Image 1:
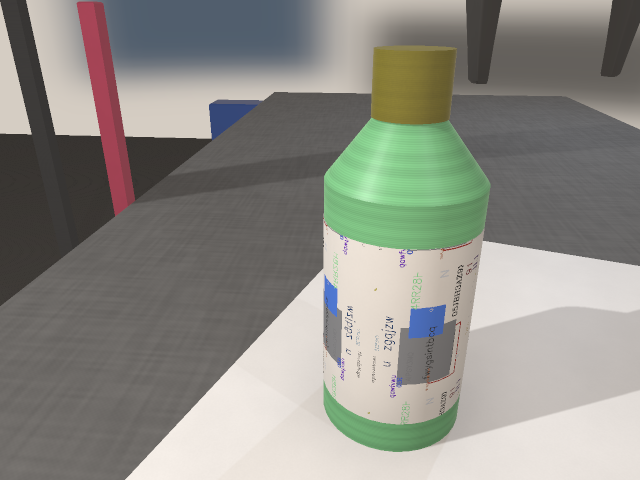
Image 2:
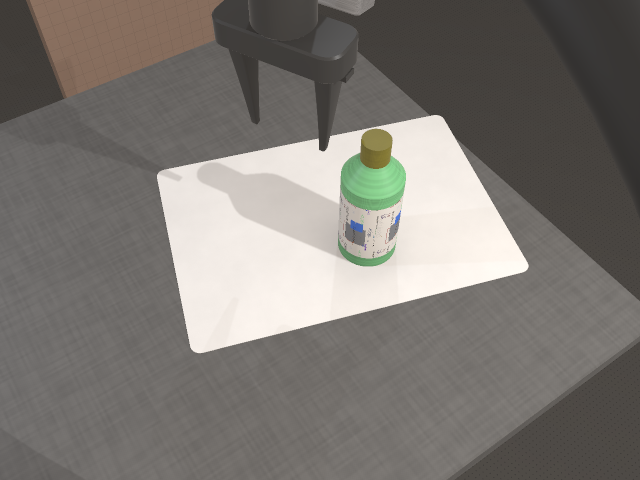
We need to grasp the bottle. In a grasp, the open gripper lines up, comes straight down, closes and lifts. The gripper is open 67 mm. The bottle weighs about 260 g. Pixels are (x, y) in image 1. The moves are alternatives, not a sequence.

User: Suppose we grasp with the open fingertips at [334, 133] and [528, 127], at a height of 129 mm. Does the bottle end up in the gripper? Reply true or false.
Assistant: false

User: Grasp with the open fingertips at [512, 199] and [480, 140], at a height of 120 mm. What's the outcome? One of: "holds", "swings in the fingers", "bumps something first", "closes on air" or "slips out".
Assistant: closes on air

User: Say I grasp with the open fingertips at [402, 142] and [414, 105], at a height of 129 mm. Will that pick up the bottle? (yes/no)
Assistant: yes

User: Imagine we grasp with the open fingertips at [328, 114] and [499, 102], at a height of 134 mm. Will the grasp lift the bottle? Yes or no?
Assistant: Yes

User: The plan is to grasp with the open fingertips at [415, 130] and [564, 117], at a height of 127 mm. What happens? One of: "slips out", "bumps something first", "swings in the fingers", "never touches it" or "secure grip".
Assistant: bumps something first

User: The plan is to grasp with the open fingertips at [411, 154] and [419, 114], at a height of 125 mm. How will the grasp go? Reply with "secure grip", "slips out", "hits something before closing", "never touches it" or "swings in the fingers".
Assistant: secure grip

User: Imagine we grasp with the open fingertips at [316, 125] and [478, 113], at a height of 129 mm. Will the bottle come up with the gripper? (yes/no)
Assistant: yes

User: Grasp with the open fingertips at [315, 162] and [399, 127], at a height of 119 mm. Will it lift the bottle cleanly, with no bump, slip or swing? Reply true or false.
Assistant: false

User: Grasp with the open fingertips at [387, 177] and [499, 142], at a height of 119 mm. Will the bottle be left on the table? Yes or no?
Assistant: Yes

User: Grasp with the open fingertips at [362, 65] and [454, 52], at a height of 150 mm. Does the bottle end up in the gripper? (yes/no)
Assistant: yes
